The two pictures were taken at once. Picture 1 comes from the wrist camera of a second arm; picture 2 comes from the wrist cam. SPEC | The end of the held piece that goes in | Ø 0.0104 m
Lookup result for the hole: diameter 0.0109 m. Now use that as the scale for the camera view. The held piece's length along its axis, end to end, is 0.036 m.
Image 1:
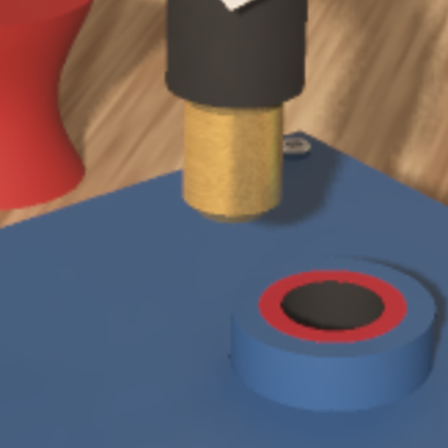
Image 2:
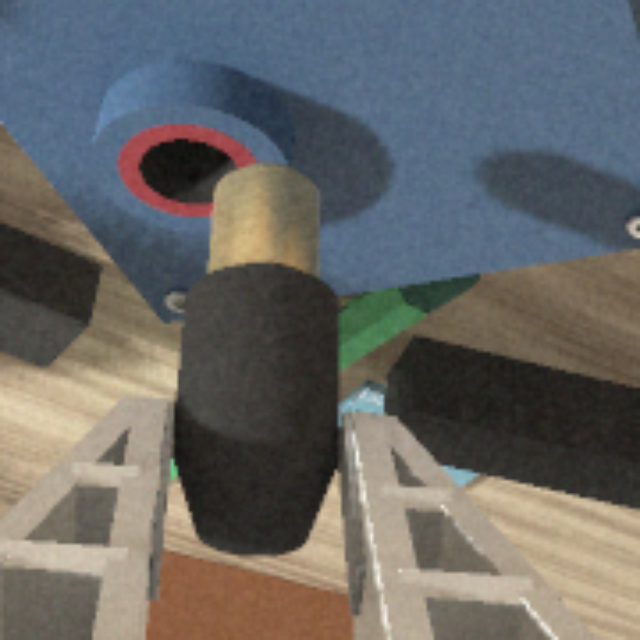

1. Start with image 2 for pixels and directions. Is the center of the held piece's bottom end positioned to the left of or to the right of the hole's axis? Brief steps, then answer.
Tip at (267, 184), hole at (189, 172)
Gap along the axis ≈ 7.9 mm
Pushed straight in, it lands at (275, 125)
Its miss has a component of 77.5 px right
Scale that way ≈ 9.6 px/mm
Offset = 77.5 / 9.6 = 8.1 mm
=> Right
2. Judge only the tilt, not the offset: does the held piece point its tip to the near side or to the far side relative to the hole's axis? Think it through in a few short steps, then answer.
Tip at (267, 184)
30 mm back along its center line: (254, 467)
If it were straight, that would be at (233, 458)
The difference has a component of 5.8 px to the far side
At about 5.62 px/mm, that's 5.8 / 5.62 = 1.0 mm
Its tail end leans asin(1.0 / 30) = 2° that way, so its tip points to the near side
=> Near side
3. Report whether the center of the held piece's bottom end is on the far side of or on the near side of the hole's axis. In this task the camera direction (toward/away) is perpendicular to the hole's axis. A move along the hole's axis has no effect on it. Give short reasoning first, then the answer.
Image 2: tip at (267, 184), hole at (189, 172)
Image 1: tip at (231, 209), hole at (332, 305)
Let g be the gap along the axis, d the offset away from image 2's camera, and s the offset to the right in image 2
s ≈ 8.1 mm
In image 2 it looks -0.1 mm out along the axis: 0.78 g + 0.63 d - 0.02 s = -0.1
In image 1 it looks -10.9 mm across the axis (right is positive): 0.98 d - 0.19 s = -10.9
Solving: g = 7.8 mm, d = -9.6 mm
=> Near side
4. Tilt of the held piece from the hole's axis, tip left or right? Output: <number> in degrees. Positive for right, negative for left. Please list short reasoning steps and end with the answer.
Tip at (267, 184)
30 mm back along its center line: (254, 467)
If it were straight, that would be at (233, 458)
The difference has a component of 22.6 px right
At about 11.81 px/mm, that's 22.6 / 11.81 = 1.9 mm
Its tail end leans asin(1.9 / 30) = 4° that way, so its tip points left
=> -4
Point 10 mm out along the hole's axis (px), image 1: (334, 220)
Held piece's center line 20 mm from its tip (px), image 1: (236, 28)
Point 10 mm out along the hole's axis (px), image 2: (176, 247)
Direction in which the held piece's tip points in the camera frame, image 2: [0.06, -0.80, 0.60]
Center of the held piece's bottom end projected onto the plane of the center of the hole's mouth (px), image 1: (231, 275)
